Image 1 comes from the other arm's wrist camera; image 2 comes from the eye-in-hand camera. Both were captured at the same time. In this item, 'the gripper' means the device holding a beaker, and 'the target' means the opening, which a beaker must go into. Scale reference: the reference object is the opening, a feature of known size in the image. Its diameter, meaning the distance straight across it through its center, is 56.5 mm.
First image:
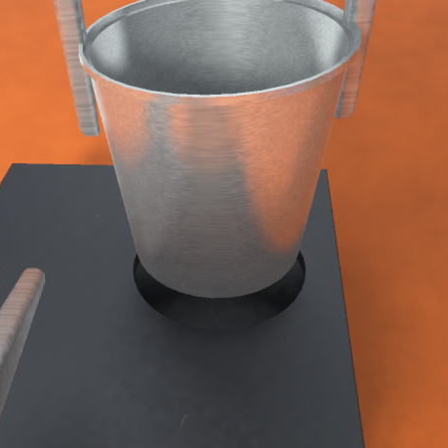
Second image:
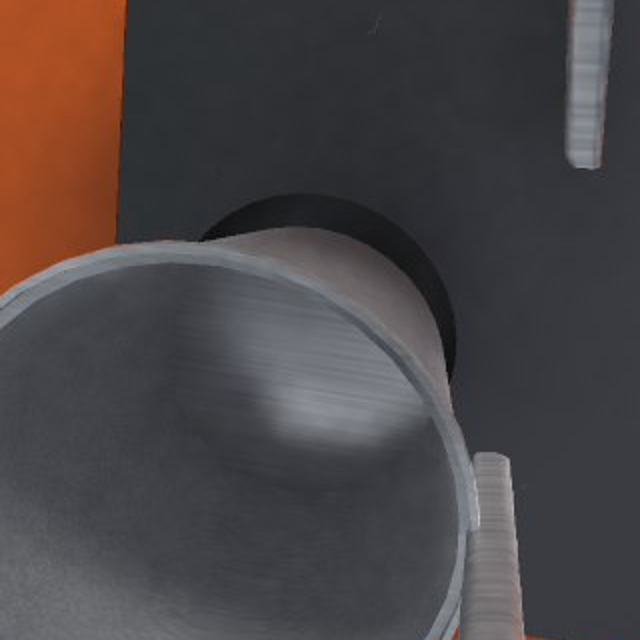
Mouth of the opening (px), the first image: [217, 264]
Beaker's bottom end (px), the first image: [216, 239]
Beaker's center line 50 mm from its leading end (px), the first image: [215, 98]
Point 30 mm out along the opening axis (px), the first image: [217, 190]
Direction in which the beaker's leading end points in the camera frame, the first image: [0.08, 0.76, 0.65]
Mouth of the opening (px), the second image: [311, 340]
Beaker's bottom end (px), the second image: [305, 367]
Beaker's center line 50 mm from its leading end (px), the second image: [234, 470]
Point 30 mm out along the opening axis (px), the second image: [277, 387]
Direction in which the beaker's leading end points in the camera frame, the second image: [0.03, -0.32, 0.95]
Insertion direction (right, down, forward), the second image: [0.03, -0.32, 0.95]
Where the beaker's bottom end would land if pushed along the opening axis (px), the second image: [313, 354]
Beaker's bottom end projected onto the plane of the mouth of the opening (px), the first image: [216, 258]
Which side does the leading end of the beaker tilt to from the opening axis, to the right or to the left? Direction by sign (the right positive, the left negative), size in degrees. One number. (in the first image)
0
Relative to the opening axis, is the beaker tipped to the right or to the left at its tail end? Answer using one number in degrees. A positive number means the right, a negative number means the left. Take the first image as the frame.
0
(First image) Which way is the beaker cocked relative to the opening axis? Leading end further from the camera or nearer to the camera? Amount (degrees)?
0 deg
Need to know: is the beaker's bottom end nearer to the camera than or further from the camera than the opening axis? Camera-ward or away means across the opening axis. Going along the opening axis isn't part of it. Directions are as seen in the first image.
Further
